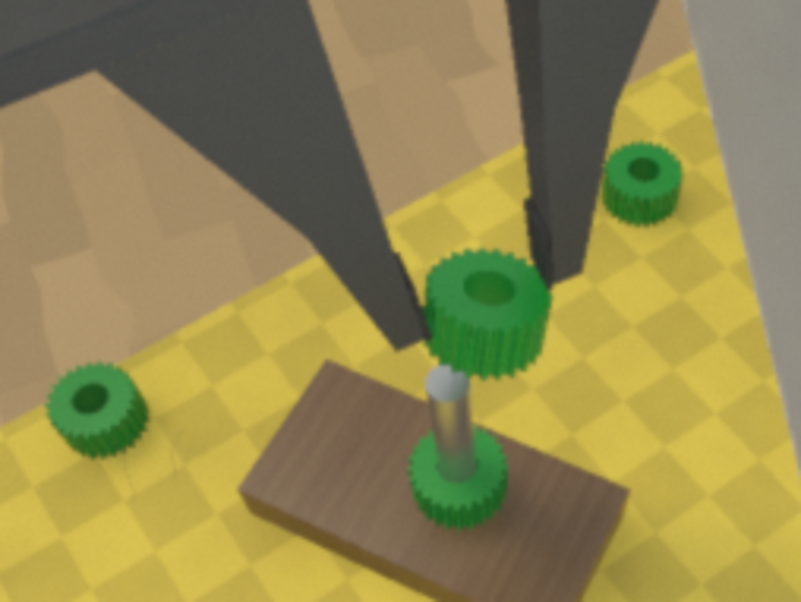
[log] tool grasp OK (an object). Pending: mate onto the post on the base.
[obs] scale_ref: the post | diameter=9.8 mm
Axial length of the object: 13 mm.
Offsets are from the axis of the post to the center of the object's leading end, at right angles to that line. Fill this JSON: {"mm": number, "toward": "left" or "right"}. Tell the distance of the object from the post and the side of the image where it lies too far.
{"mm": 8, "toward": "right"}
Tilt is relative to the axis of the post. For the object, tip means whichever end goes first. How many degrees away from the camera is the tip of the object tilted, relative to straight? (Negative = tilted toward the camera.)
-12°
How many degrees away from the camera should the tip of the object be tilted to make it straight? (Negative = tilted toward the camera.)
12°
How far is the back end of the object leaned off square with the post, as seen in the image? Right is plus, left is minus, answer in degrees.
9°
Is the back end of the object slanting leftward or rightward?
It slants rightward.
